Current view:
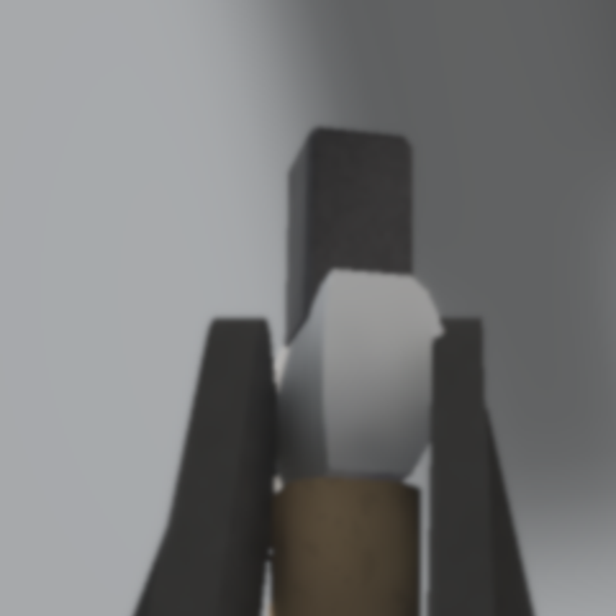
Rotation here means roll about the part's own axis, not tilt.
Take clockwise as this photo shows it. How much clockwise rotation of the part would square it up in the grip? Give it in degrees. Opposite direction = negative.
-17
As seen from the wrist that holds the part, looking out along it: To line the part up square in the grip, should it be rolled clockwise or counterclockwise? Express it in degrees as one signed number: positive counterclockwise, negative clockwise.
17
